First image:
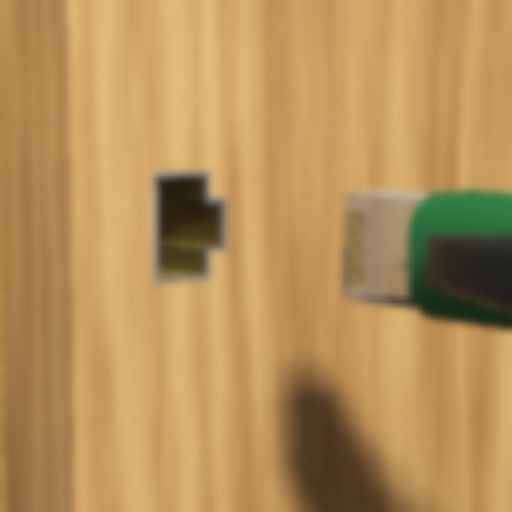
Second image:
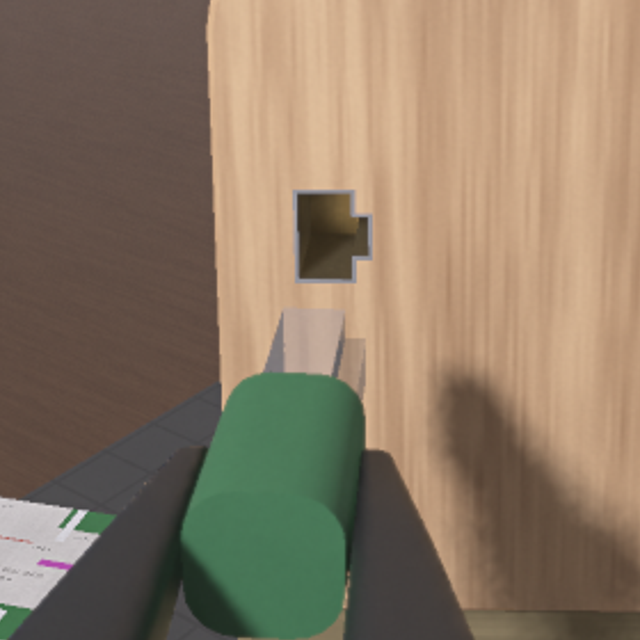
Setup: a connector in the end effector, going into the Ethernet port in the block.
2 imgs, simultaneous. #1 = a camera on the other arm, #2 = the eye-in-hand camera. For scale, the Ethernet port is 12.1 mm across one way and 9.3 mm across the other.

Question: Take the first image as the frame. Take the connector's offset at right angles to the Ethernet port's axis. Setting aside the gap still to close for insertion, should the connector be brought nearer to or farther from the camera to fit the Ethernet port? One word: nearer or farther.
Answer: nearer
